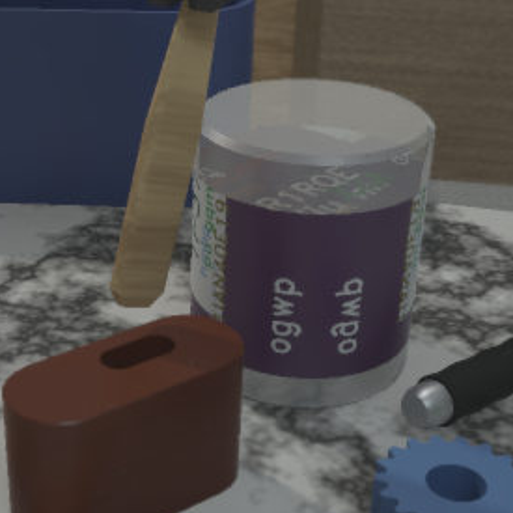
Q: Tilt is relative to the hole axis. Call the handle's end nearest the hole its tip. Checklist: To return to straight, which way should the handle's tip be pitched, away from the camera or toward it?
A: The tip should be pitched 13° away from the camera.
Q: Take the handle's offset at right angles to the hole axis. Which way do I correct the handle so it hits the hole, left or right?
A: right
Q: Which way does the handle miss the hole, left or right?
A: left
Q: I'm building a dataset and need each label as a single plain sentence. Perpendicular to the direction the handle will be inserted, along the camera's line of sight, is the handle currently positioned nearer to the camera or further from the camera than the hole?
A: It is positioned further from the camera.
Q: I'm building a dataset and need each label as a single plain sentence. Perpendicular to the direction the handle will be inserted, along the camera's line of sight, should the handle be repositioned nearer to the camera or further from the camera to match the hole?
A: It should be repositioned nearer to the camera.
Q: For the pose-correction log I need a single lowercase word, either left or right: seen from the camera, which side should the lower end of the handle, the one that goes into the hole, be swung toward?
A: right
